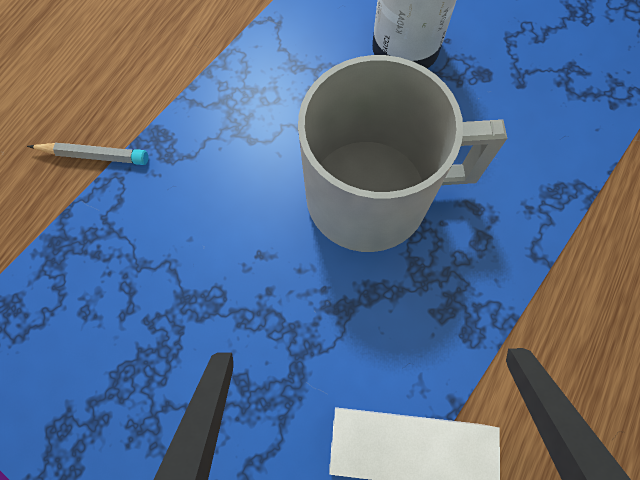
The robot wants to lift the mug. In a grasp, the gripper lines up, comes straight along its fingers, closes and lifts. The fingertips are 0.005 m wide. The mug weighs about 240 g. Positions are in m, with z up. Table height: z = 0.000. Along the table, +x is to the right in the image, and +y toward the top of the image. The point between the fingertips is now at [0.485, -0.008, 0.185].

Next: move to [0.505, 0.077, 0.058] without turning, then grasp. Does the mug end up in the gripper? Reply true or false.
false

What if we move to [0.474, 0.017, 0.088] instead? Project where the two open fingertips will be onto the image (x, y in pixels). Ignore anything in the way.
[252, 318] and [398, 315]

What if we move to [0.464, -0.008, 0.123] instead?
[209, 370] and [389, 368]
